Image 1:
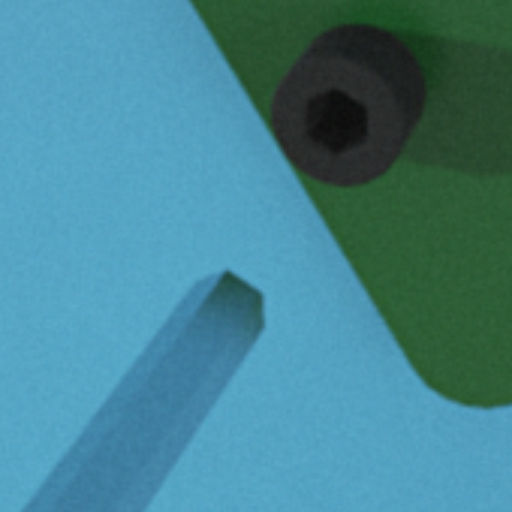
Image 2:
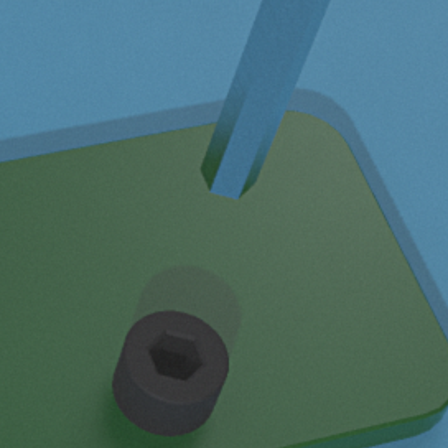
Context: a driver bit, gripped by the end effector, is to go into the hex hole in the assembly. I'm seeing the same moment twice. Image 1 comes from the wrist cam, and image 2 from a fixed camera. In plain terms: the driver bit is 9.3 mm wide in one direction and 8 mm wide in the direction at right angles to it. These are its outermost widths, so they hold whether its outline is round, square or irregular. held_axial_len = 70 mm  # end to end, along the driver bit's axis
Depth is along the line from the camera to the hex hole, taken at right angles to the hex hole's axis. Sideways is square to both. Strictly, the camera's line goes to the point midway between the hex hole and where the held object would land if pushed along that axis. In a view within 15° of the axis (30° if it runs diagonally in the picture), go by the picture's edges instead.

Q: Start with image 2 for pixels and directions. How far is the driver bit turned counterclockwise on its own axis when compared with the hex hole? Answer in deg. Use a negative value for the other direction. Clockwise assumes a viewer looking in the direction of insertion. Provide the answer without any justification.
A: 0
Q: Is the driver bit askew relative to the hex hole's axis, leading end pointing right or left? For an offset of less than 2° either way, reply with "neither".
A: neither
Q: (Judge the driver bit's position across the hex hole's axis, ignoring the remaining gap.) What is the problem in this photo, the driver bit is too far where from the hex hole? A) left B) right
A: A
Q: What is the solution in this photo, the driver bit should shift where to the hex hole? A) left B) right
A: B
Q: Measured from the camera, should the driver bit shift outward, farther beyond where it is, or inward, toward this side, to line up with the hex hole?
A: Inward
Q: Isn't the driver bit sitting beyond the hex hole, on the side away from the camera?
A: Yes
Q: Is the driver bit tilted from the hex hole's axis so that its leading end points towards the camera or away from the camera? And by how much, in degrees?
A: 1° away
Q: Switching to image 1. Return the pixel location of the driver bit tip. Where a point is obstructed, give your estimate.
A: (231, 302)
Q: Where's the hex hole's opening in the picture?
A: (335, 124)
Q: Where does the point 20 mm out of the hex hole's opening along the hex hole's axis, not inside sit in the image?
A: (290, 190)
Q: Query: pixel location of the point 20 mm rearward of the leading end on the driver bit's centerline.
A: (158, 406)
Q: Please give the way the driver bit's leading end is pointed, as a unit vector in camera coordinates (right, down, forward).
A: [0.38, -0.60, 0.70]
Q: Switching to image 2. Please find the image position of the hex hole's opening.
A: (176, 355)
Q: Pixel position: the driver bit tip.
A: (226, 178)
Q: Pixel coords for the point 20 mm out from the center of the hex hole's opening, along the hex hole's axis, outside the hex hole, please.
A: (198, 296)
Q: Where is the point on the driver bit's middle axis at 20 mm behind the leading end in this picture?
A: (255, 105)
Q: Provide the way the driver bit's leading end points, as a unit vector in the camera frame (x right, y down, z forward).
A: [-0.12, 0.60, 0.79]
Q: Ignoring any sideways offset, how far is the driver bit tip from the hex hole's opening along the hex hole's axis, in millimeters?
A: 49.9 mm
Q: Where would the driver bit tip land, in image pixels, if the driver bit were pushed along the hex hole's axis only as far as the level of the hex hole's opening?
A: (169, 338)
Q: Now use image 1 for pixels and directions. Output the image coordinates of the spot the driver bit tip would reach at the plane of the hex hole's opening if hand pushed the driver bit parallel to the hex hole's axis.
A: (358, 113)
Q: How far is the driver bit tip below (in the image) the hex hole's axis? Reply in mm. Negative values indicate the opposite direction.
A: -2.1
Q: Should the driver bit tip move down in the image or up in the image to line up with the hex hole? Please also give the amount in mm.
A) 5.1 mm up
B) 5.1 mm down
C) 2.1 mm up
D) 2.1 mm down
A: D
